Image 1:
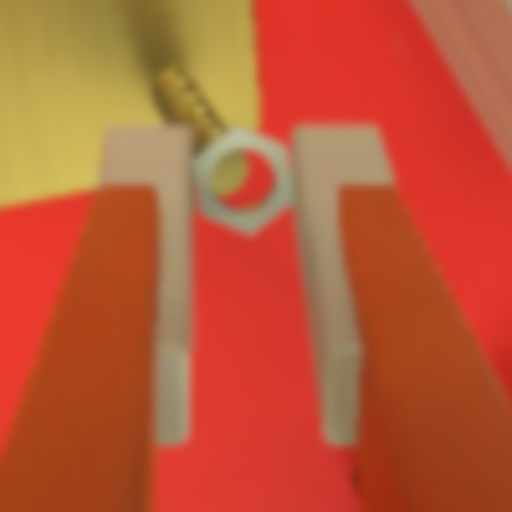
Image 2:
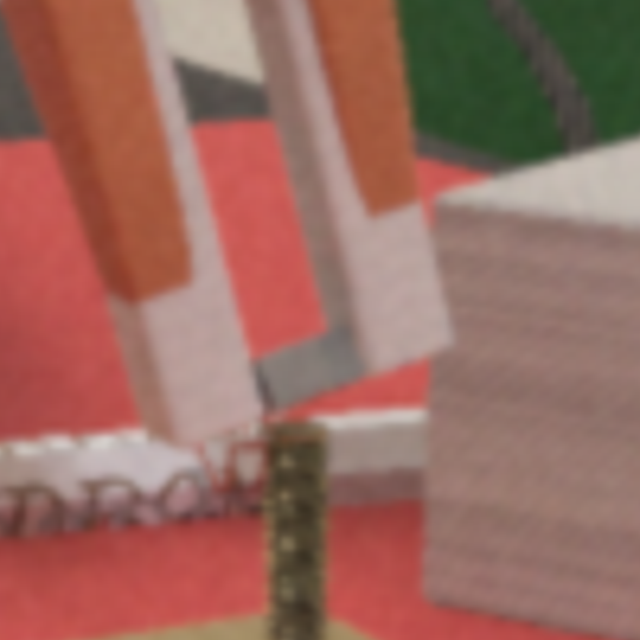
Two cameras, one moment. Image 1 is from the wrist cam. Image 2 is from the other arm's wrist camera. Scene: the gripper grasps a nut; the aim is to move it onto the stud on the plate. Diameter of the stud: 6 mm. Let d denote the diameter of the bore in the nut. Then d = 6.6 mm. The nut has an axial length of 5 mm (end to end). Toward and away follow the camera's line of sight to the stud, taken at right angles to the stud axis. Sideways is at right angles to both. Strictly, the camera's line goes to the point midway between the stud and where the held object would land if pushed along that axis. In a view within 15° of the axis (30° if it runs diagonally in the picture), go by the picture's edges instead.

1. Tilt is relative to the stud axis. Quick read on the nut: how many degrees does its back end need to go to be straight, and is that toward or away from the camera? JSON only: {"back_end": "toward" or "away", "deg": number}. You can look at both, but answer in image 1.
{"back_end": "away", "deg": 26}
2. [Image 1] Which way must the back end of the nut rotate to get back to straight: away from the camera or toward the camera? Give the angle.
Away from the camera, 26°
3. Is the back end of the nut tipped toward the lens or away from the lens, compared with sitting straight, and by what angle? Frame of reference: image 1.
Toward the lens, 26°
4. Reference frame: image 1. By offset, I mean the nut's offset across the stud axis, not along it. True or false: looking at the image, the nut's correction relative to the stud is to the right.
False
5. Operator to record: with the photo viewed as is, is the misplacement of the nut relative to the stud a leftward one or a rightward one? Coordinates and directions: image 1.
Rightward
